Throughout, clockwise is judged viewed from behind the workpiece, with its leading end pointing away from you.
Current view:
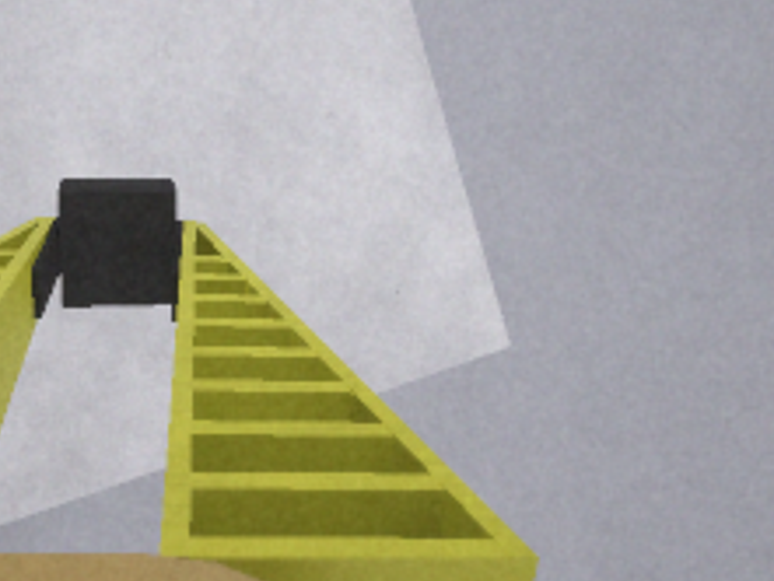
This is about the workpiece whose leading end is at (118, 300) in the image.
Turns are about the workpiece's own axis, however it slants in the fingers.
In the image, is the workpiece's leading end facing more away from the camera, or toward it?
Away
